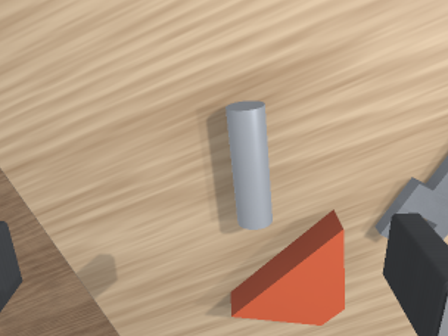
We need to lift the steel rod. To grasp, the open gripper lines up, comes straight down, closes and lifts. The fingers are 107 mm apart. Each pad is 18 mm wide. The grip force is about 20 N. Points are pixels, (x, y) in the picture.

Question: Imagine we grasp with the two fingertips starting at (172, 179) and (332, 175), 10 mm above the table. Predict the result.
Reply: It's held firmly, and lifts cleanly.
